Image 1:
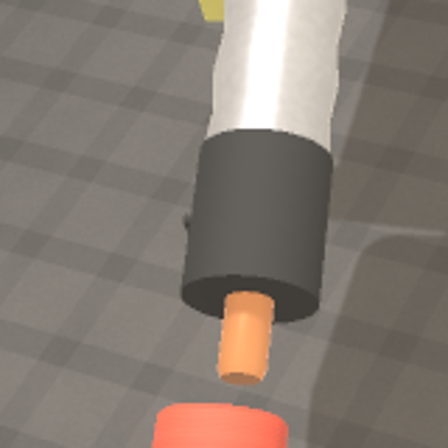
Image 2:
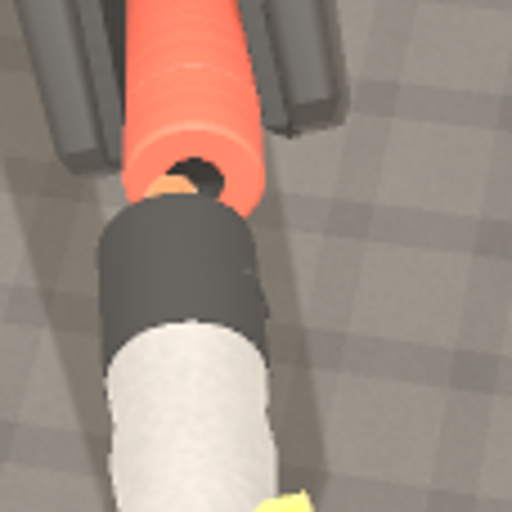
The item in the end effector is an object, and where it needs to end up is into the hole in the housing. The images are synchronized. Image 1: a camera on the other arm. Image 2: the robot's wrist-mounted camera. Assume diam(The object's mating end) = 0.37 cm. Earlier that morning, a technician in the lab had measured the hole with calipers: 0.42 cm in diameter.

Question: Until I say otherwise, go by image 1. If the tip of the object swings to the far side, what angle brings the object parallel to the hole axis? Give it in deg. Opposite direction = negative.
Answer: 5
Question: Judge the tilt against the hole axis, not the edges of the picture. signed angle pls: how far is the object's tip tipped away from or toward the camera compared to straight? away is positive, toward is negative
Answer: -5°
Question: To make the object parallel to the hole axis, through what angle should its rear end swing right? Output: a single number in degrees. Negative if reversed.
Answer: 1
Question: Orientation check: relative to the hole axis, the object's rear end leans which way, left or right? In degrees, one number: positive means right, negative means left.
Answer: -1
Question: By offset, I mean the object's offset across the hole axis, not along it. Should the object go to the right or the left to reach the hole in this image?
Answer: The left
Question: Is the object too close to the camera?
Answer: Yes.
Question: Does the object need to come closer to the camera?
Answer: No.
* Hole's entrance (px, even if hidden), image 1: (223,416)
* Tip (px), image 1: (240,379)
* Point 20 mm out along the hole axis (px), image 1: (256,166)
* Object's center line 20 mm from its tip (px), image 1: (269,137)
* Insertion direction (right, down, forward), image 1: [-0.06, 0.91, -0.40]
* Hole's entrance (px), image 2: (194,182)
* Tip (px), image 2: (171,191)
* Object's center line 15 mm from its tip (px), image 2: (183,344)
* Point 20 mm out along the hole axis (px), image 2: (197,371)
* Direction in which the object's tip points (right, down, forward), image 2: [-0.01, -0.59, 0.81]
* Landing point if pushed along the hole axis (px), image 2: (170,169)
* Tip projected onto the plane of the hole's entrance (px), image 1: (236,413)
